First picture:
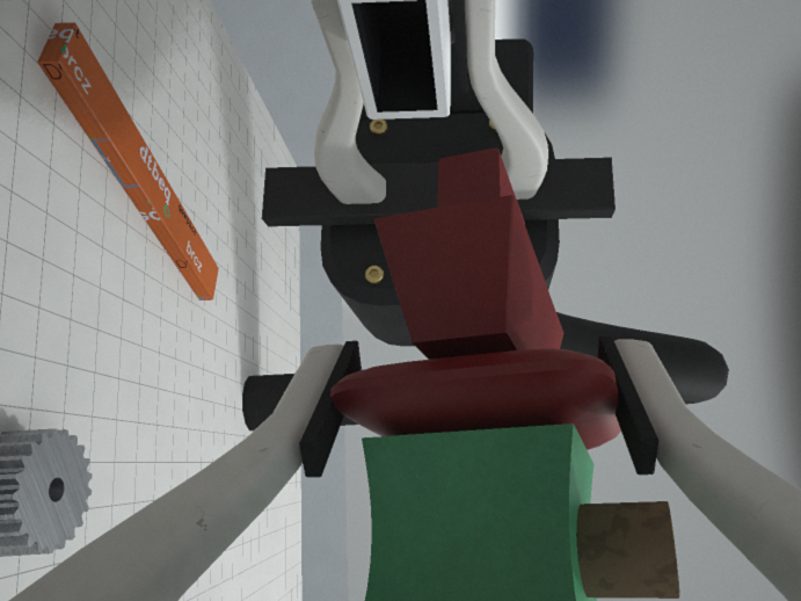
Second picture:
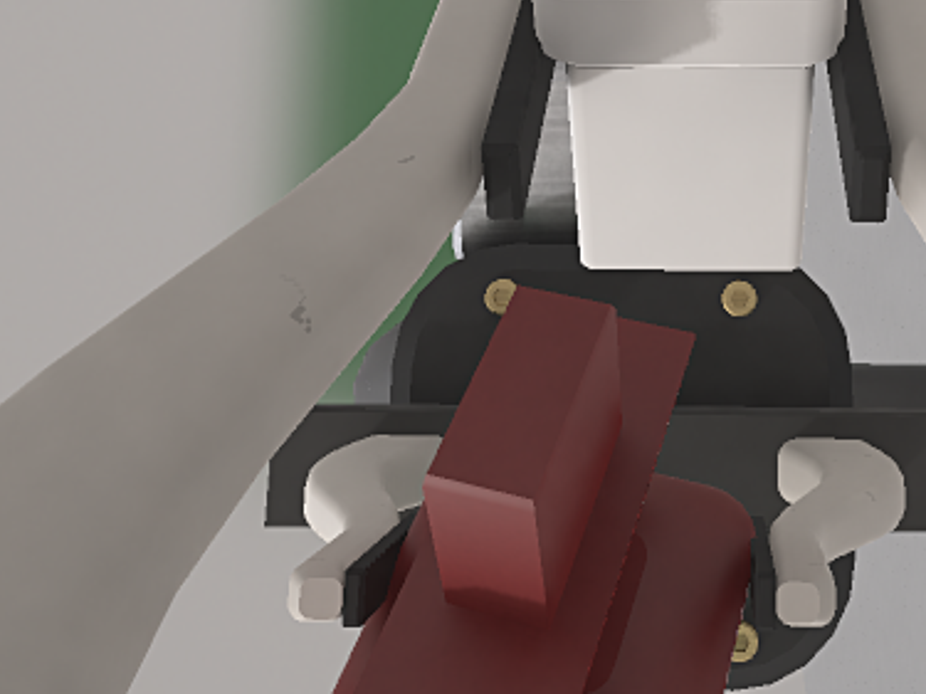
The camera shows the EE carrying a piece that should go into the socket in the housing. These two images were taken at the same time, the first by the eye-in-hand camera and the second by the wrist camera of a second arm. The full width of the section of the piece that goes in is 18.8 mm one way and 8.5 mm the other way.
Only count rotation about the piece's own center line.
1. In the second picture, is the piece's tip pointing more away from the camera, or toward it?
toward
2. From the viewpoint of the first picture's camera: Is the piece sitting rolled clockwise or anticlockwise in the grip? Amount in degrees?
anticlockwise, 14°
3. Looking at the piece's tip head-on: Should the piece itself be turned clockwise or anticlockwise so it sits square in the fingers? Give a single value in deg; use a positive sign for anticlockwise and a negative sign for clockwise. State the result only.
14
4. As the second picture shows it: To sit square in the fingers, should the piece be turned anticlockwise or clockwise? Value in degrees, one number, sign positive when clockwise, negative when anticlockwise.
-14
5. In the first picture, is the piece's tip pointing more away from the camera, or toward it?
away
